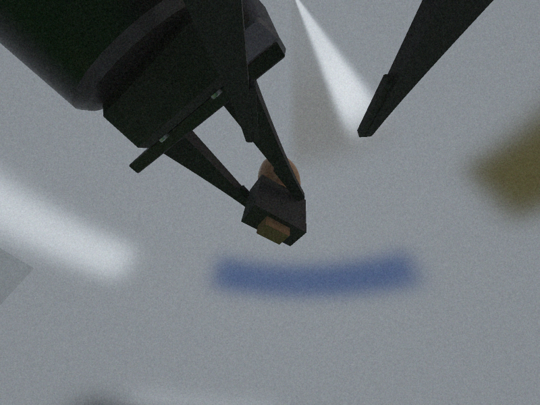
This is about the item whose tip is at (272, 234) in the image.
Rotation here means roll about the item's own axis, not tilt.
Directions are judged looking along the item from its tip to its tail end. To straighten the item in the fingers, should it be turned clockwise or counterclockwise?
Clockwise

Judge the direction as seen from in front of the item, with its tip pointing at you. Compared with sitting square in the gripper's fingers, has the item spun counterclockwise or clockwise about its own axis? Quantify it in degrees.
22 deg counterclockwise

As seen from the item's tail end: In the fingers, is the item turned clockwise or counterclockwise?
Clockwise

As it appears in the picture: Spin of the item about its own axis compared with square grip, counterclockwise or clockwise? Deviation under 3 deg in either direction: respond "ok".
Counterclockwise
